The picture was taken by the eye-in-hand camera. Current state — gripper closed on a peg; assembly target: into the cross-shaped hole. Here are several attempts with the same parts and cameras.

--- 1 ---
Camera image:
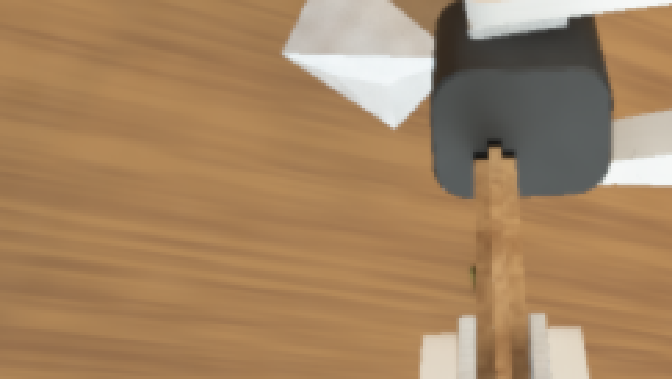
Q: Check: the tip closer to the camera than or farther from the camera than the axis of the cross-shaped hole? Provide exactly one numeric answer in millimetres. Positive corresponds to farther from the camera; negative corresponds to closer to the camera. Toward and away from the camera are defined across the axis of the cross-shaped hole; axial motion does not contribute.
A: 0.1
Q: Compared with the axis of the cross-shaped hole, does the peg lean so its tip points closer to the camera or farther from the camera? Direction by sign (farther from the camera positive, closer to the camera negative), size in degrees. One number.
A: 0
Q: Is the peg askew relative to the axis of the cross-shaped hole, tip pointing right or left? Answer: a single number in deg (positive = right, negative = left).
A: 0
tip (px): [495, 163]
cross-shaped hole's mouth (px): [494, 157]

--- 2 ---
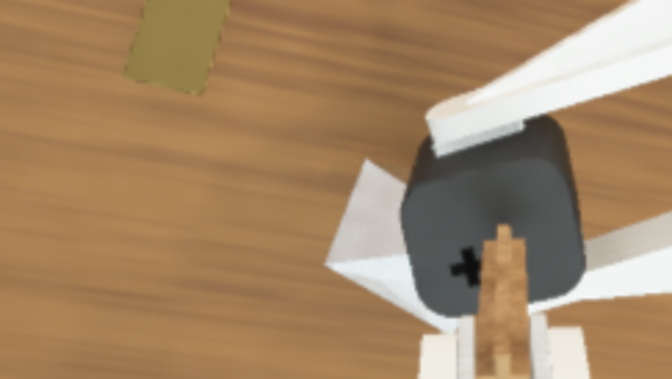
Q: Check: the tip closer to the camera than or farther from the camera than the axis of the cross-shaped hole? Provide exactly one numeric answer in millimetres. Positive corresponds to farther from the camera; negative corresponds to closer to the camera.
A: -6.7
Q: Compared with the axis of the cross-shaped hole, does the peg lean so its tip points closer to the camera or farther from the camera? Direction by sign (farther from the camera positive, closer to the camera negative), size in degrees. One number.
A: 7
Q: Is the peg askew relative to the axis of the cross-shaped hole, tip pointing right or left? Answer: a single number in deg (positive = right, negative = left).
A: -1
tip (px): [504, 244]
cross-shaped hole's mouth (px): [470, 267]

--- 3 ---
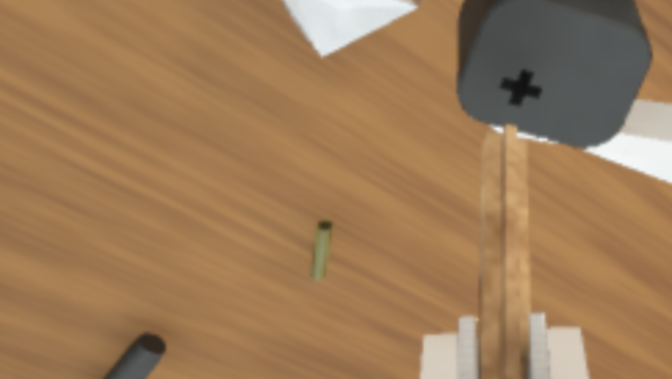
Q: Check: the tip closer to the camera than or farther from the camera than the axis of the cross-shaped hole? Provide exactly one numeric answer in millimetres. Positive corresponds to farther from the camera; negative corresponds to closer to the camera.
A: 4.3
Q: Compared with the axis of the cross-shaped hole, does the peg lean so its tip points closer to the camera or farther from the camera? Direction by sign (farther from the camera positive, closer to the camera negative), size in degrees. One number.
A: -8
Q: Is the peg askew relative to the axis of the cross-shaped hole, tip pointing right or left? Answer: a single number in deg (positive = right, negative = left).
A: 3
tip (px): [504, 139]
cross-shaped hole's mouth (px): [521, 88]

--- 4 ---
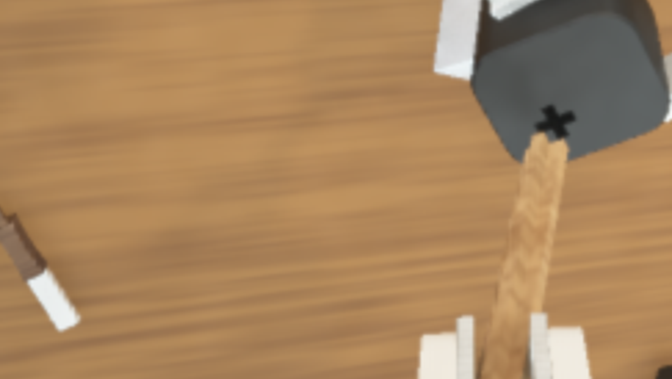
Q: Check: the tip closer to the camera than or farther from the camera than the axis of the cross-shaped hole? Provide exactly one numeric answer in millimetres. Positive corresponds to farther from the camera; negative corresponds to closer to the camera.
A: 0.6
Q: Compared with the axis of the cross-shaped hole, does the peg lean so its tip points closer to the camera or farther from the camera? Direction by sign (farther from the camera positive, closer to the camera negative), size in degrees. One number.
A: -3
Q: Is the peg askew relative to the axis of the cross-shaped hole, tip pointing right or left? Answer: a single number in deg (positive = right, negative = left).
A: 8
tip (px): [547, 148]
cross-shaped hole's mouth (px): [555, 122]

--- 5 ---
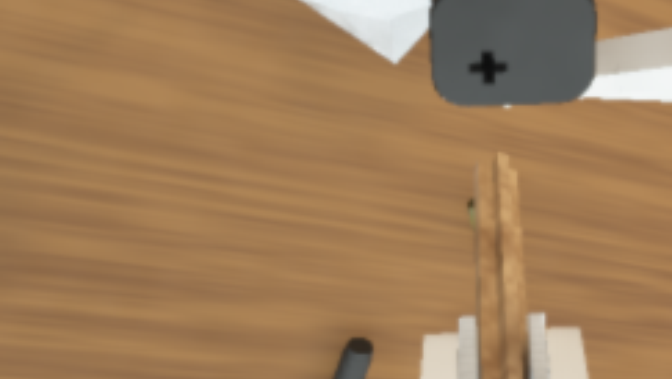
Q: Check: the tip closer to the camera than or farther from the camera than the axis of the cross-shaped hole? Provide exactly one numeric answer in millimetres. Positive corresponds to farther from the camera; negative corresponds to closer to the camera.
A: 6.9
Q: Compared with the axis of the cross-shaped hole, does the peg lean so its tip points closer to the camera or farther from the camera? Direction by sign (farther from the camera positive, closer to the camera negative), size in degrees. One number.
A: 4
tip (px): [495, 168]
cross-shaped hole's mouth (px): [488, 67]

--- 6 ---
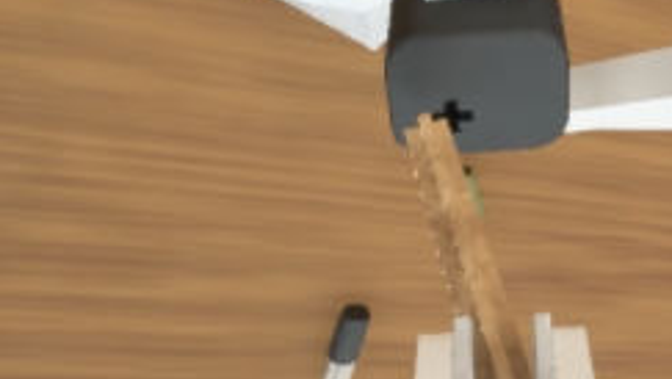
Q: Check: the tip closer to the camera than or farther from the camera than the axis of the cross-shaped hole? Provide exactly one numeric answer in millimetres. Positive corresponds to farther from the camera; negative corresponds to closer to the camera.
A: -4.0
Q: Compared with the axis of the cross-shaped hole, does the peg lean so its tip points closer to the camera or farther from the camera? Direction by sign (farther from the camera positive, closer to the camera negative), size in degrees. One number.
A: -8
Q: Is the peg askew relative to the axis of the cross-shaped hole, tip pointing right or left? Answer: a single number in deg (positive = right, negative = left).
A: -15
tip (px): [425, 127]
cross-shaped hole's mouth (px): [451, 116]

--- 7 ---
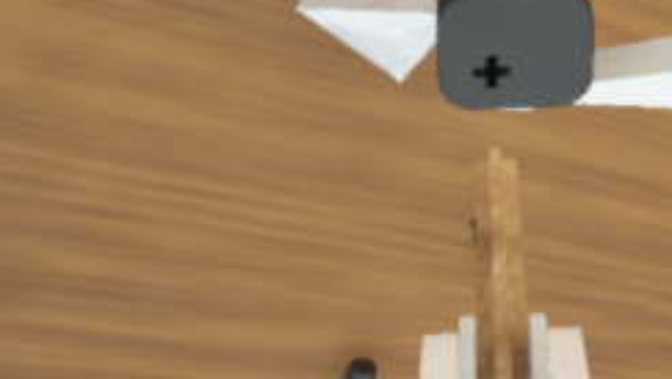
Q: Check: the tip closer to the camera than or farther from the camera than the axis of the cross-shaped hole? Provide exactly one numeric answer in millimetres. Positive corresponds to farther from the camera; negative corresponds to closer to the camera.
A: 0.0
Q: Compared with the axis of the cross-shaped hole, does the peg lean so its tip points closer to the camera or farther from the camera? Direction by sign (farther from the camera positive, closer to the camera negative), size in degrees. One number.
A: 0
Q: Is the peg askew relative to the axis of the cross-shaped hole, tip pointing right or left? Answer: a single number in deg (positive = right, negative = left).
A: 0
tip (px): [495, 163]
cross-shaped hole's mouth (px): [491, 72]
